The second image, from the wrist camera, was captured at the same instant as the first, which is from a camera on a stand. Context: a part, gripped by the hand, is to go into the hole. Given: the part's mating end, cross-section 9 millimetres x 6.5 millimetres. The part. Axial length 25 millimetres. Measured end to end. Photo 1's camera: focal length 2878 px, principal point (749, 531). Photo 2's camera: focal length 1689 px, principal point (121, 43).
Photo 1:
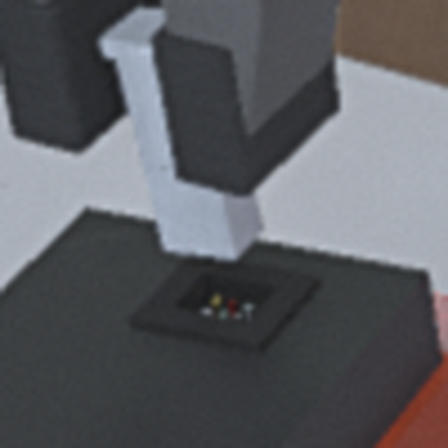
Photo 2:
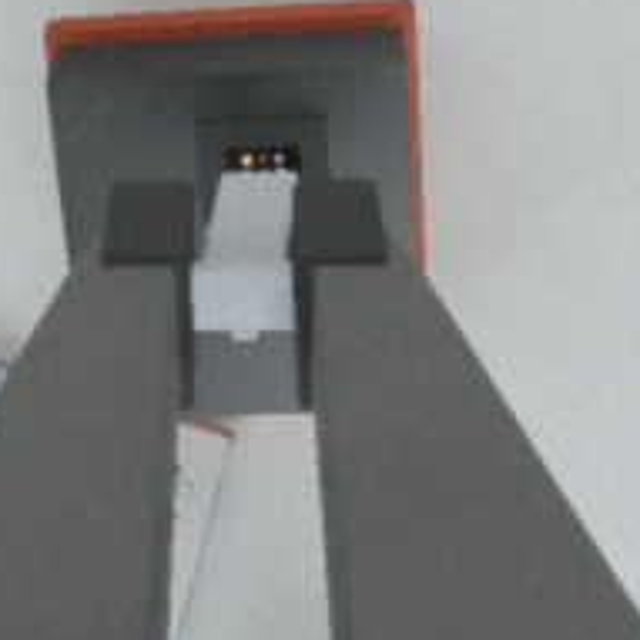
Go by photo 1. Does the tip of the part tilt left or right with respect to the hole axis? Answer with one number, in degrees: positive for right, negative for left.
2

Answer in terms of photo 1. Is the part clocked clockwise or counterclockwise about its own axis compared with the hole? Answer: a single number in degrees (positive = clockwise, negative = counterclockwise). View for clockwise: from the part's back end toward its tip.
0
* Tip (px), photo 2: (261, 197)
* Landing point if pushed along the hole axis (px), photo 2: (263, 170)
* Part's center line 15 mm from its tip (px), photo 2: (250, 256)
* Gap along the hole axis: 7.0 mm

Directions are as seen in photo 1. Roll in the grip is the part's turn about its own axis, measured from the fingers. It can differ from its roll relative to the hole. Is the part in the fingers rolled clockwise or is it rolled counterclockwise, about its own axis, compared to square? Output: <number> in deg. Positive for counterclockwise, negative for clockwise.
3
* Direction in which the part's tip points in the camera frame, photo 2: [0.16, -0.35, 0.92]
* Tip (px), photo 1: (214, 240)
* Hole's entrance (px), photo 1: (225, 297)
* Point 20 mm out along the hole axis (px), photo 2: (259, 251)
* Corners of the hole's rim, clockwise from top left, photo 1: (203, 272), (278, 287), (247, 322), (171, 307)
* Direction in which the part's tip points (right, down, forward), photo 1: [0.10, 0.80, 0.59]
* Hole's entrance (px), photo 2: (263, 172)
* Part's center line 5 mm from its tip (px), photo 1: (204, 199)
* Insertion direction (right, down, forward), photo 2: [0.10, -0.37, 0.92]
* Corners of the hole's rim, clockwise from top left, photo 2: (222, 148), (299, 144), (303, 195), (227, 198)
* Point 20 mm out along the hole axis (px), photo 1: (192, 135)
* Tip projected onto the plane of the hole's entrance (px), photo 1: (226, 296)
